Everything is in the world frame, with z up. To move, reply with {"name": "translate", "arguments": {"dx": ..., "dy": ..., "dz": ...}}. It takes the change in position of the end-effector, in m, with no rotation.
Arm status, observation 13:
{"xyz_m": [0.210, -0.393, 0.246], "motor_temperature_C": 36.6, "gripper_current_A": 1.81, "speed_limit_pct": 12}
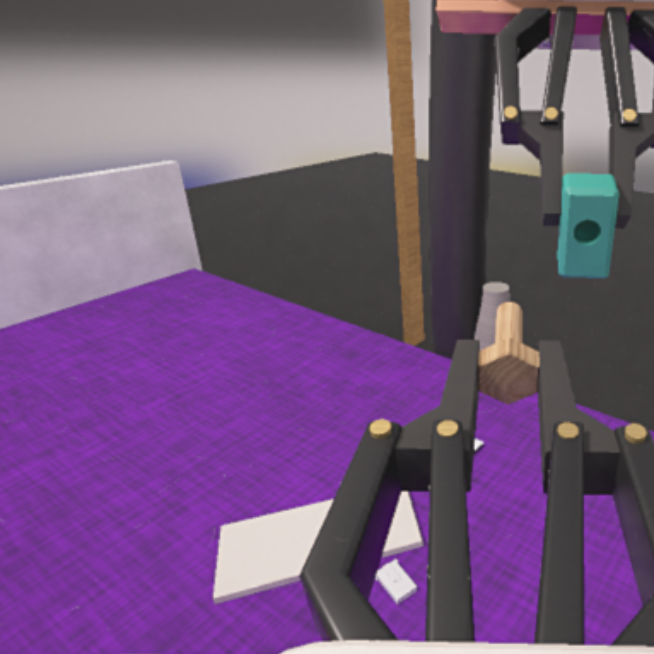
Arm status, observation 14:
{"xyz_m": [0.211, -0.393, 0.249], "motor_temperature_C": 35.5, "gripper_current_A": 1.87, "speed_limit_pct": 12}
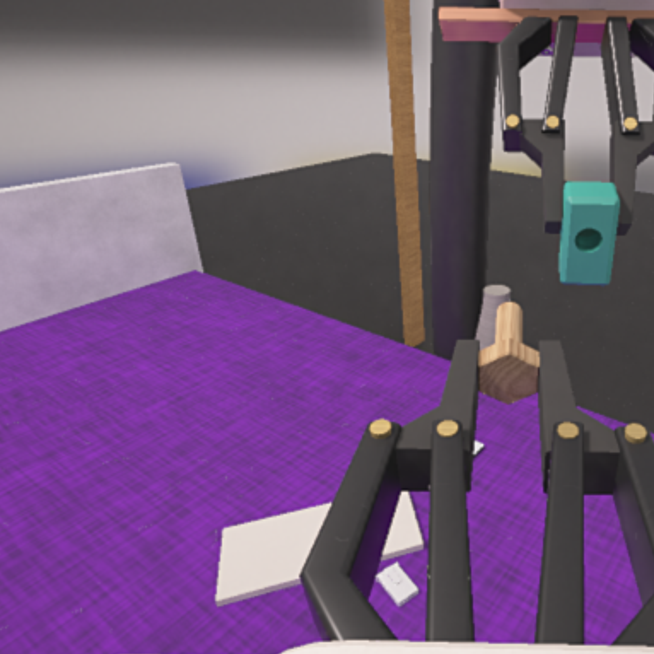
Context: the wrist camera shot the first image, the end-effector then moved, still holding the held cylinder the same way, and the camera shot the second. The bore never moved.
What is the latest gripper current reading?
1.87 A

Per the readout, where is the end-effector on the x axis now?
0.211 m

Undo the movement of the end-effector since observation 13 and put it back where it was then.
{"name": "translate", "arguments": {"dx": -0.001, "dy": 0.000, "dz": -0.003}}
